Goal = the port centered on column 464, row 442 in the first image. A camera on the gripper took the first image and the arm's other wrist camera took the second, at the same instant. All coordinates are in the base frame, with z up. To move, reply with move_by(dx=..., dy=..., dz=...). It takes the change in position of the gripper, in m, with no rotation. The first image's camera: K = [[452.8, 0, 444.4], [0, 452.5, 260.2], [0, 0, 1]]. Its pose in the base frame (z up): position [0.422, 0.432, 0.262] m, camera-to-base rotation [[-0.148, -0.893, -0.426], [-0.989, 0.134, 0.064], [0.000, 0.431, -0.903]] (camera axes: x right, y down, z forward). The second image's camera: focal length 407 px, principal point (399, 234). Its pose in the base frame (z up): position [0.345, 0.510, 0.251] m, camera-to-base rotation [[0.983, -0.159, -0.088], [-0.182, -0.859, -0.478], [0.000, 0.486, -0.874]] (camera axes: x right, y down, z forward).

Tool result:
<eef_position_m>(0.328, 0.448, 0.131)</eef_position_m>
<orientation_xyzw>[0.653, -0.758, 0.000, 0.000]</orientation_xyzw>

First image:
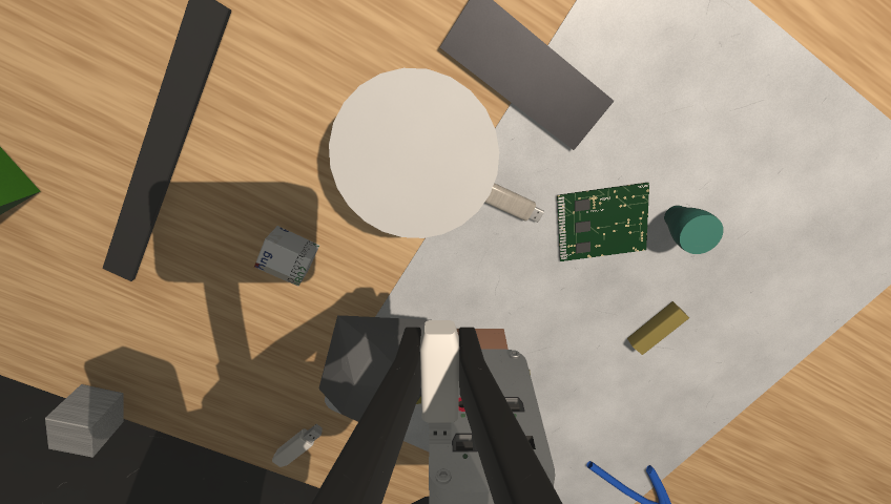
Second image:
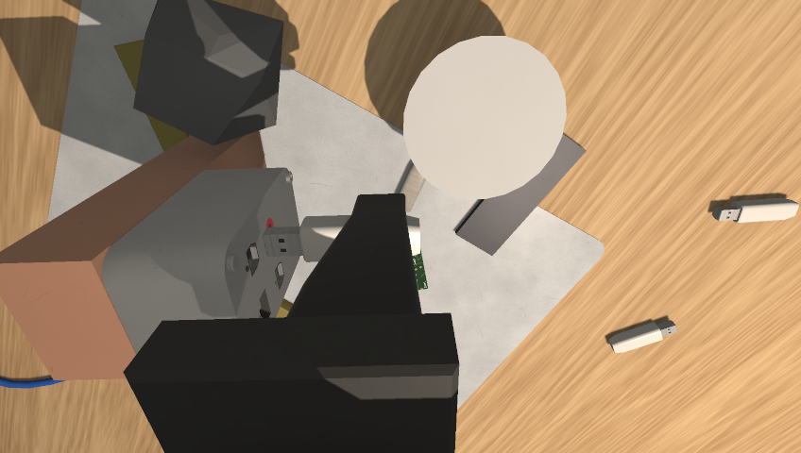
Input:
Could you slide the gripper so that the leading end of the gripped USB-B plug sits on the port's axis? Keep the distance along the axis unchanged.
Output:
move_by(dx=-0.001, dy=-0.009, dz=-0.005)
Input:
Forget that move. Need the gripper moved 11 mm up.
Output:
move_by(dx=0.000, dy=0.000, dz=0.011)
